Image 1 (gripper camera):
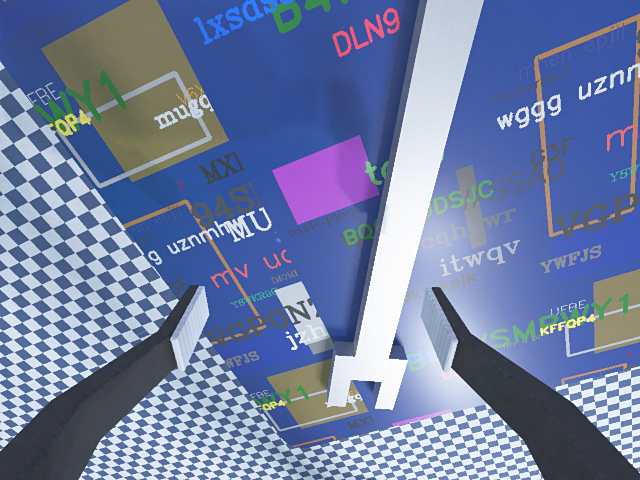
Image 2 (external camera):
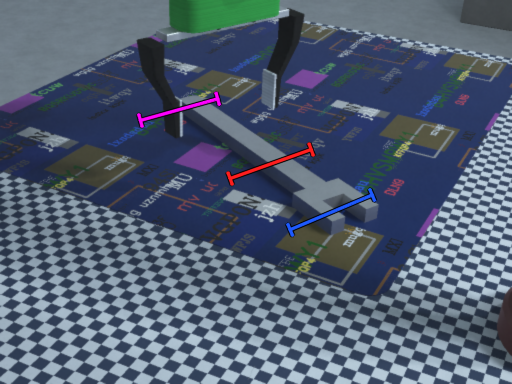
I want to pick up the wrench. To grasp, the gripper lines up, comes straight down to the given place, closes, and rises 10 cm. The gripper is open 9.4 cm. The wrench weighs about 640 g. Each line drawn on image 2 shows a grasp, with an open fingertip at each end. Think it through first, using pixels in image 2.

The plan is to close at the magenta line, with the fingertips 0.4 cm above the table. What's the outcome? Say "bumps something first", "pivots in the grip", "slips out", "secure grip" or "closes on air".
Open fingertips: (140, 120) and (217, 98)
Way in: clear.
The fingers overlap it by 0.9 cm from their tips.
Width at the pads: 2.1 cm
Once gripped, the pads press on it head-on.
Weight: about 640 g
Center of mass: (267, 158), 13.7 cm horizontally from the middle of where it's gripped
That's more twist than the pads can resist.
Answer: pivots in the grip
